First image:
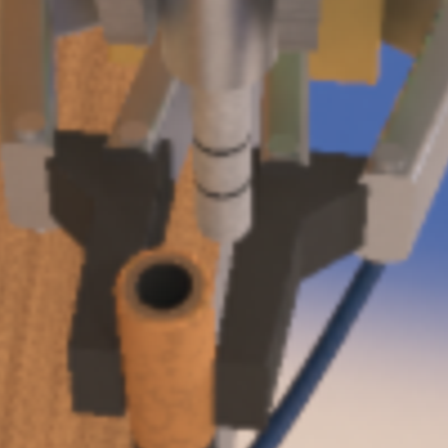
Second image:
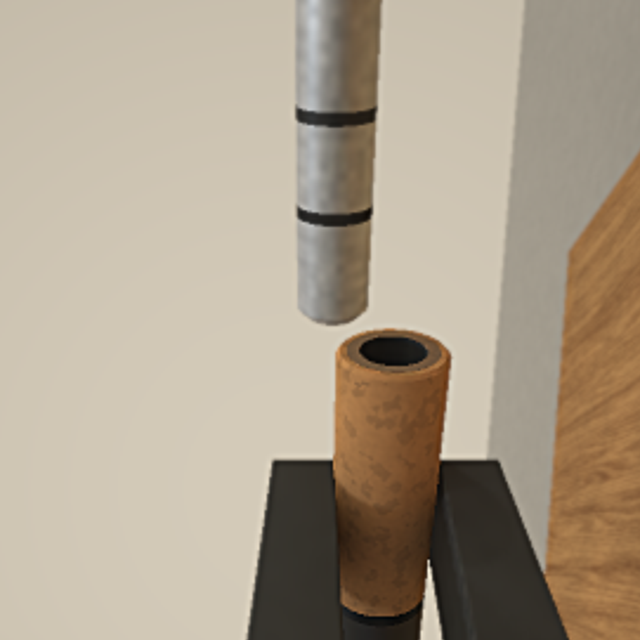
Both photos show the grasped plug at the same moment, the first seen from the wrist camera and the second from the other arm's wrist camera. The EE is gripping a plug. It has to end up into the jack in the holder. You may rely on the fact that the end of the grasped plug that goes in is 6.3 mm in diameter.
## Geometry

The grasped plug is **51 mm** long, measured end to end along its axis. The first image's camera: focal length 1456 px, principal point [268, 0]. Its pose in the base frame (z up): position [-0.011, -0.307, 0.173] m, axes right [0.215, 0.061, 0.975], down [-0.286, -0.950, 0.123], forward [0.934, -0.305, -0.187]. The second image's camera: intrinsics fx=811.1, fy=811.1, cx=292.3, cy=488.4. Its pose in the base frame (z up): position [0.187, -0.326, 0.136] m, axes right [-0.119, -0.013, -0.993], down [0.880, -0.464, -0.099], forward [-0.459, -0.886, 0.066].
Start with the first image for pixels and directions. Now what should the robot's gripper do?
Move the plug 7.3 mm left and 3.8 mm toward the camera. Then push it straight in.

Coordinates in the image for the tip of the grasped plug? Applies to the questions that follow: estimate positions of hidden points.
[223, 225]

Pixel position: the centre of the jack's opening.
[164, 286]

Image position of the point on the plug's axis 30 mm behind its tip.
[219, 48]

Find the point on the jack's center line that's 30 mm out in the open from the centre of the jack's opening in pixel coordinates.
[151, 119]

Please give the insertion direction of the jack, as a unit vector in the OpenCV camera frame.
[-0.01, 0.71, 0.70]

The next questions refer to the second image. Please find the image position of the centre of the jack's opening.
[393, 351]

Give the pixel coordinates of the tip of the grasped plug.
[332, 315]

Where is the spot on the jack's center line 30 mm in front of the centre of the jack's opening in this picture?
[417, 1]

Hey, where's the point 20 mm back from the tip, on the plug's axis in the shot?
[337, 68]

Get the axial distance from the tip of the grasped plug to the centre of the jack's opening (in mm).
6.0 mm

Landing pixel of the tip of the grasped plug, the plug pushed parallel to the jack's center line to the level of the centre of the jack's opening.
[331, 375]

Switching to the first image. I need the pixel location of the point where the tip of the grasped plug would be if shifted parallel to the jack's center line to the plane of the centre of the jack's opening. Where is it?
[224, 255]
